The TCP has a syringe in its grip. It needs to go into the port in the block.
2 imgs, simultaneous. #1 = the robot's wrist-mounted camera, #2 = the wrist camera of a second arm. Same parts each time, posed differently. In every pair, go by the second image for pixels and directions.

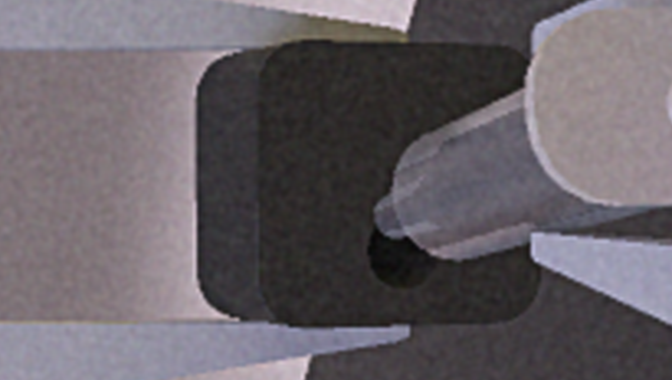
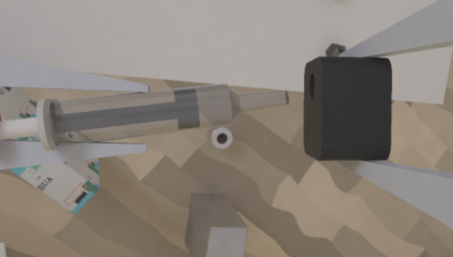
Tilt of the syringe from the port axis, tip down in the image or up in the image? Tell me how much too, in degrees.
6.9° up
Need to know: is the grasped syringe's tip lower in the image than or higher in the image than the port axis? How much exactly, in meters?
0.004 m lower
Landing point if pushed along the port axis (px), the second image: (314, 97)
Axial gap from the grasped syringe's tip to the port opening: 0.008 m

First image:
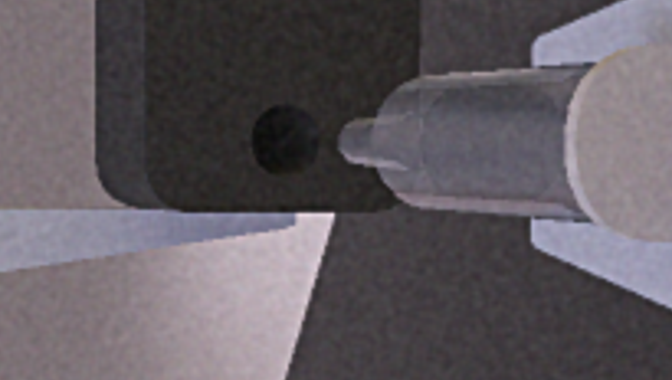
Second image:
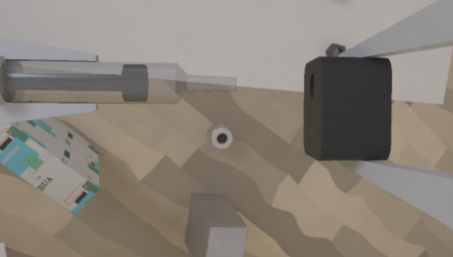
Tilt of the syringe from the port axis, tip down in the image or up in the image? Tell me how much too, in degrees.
0.0°
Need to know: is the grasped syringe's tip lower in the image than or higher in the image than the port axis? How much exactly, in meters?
0.000 m
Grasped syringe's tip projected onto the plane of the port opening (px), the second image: (312, 85)
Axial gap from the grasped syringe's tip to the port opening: 0.023 m

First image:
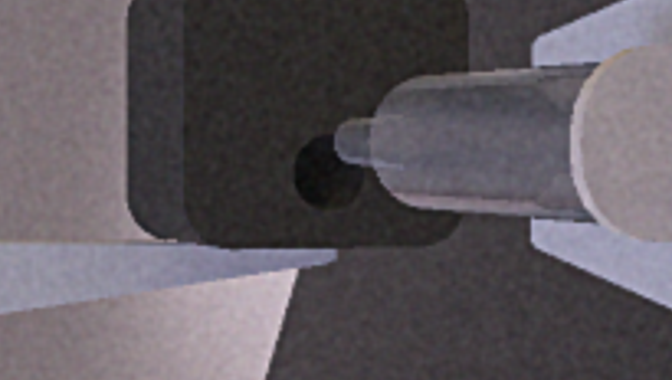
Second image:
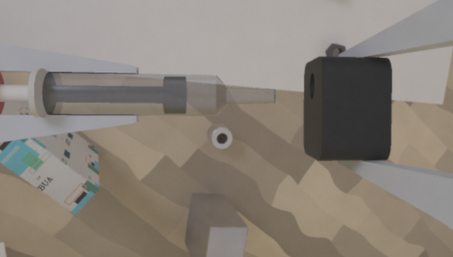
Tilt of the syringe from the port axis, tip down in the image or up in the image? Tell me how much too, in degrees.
0.0°
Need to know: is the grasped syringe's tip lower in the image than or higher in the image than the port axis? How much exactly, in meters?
0.003 m lower
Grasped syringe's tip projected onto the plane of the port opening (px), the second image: (313, 96)
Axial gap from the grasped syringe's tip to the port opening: 0.012 m

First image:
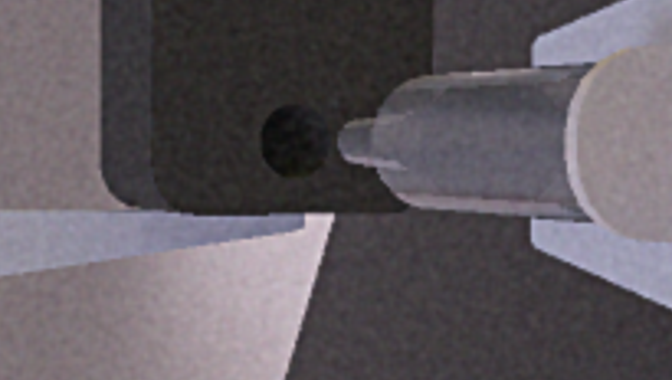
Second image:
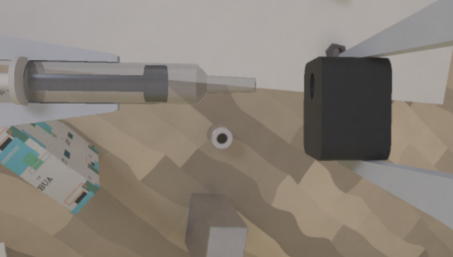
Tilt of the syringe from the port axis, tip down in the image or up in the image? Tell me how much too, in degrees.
0.0°
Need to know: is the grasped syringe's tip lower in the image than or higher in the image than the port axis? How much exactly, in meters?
0.000 m
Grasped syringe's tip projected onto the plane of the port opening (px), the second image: (312, 85)
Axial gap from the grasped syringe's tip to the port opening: 0.018 m

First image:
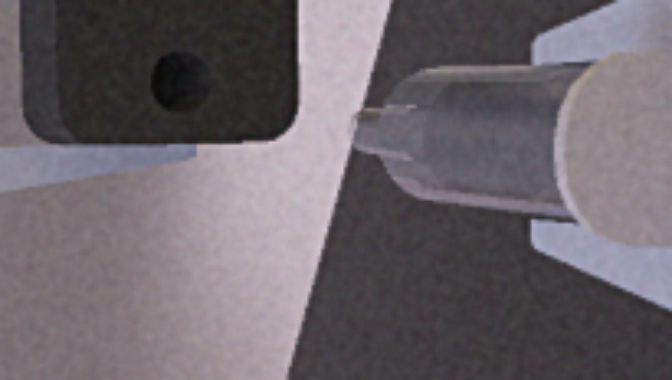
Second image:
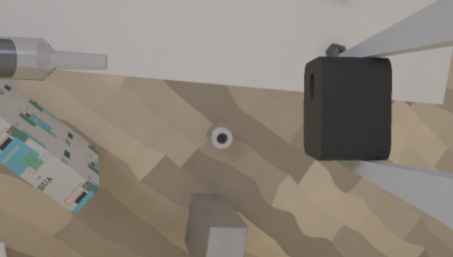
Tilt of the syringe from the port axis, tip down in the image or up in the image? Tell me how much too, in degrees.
1.1° down
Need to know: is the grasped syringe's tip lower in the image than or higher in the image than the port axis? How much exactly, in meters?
0.006 m higher
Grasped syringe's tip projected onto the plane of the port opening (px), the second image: (312, 65)
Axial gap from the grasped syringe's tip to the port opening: 0.062 m
